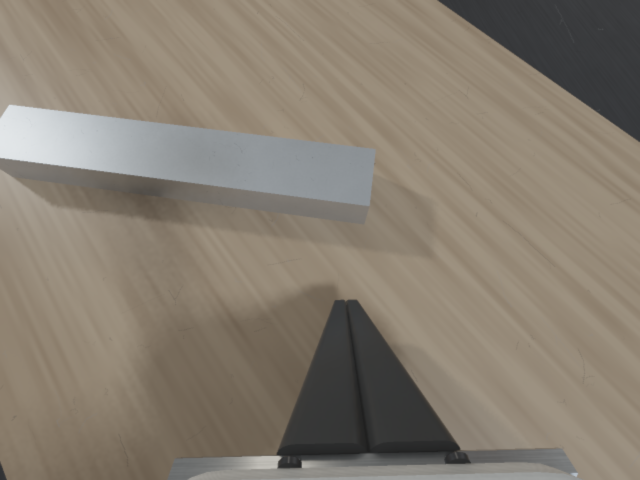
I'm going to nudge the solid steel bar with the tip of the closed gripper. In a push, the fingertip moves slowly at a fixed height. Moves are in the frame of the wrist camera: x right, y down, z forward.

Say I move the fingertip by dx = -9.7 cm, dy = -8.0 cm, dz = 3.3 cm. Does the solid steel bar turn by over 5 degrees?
No

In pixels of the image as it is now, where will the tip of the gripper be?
(143, 130)
